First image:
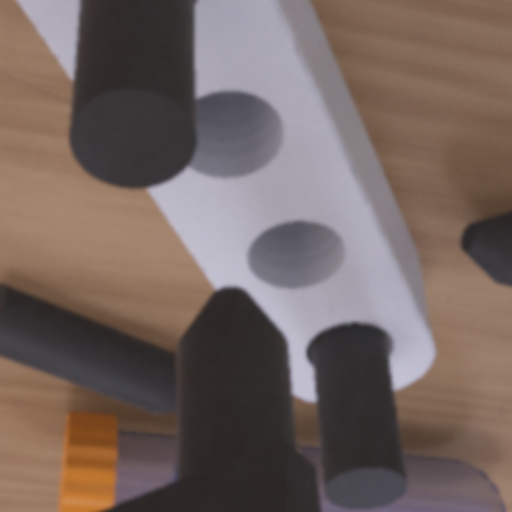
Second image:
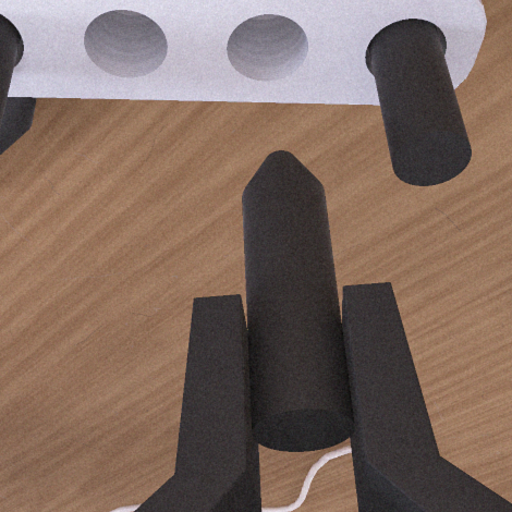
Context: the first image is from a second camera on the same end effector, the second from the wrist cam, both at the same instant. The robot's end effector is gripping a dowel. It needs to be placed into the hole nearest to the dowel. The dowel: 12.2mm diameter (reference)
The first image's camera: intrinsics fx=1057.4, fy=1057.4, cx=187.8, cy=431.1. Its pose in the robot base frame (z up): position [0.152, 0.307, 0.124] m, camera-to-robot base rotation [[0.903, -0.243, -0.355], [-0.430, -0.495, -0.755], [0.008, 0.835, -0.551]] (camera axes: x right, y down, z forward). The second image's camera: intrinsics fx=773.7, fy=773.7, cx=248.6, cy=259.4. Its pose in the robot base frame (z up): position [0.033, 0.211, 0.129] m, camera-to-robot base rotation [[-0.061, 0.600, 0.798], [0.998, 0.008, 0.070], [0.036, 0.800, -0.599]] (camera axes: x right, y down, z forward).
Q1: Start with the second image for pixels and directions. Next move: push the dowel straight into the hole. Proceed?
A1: Yes. It's lined up and straight, so push it straight in.
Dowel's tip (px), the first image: [230, 299]
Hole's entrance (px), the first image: [227, 136]
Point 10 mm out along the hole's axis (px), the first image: [230, 192]
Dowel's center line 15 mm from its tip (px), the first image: [235, 409]
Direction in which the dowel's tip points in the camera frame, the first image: [-0.01, -0.83, 0.56]
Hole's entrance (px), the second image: [267, 49]
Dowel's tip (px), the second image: [280, 161]
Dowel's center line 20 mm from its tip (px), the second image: [289, 267]
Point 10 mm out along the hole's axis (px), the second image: [270, 87]
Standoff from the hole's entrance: 27.1 mm
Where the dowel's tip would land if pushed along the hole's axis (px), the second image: [270, 47]
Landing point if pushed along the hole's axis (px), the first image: [223, 134]
